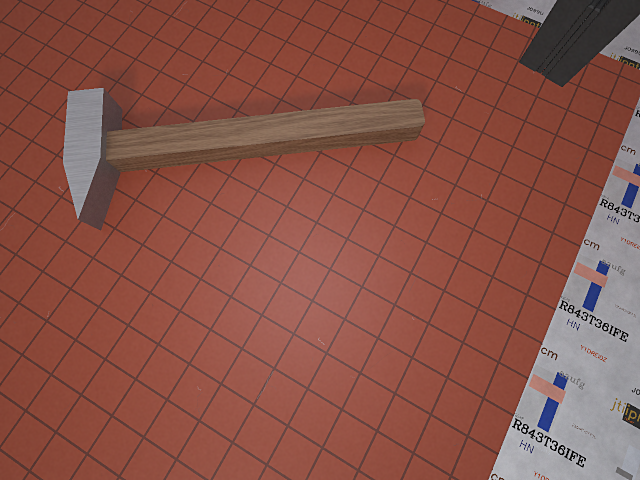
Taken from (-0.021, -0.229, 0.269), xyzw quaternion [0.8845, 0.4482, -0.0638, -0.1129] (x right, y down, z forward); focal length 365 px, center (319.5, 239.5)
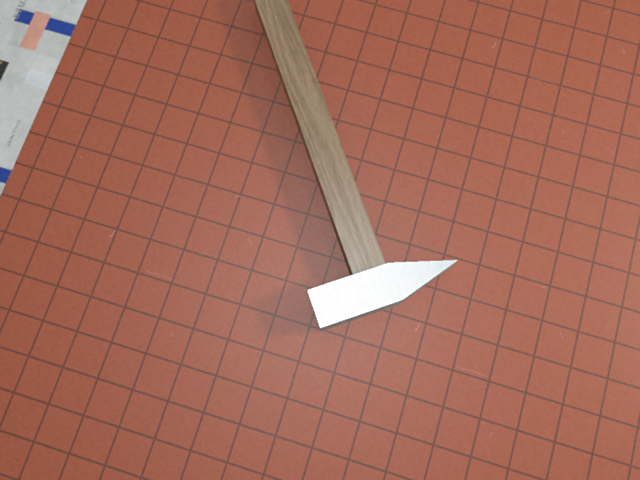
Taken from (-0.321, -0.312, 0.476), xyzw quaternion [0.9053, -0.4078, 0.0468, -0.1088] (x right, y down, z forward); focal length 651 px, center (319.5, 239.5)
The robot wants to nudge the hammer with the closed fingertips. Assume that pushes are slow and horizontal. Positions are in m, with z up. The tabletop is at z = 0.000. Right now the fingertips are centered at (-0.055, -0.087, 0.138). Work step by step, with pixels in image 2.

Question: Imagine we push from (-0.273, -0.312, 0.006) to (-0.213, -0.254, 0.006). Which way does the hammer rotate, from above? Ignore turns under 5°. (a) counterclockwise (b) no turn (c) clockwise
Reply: Center of mass: (363, 268)
Path: (366, 345) to (360, 233)
The line of the push goes through the center of mass.
That leaves almost no lever to turn it.
Answer: b
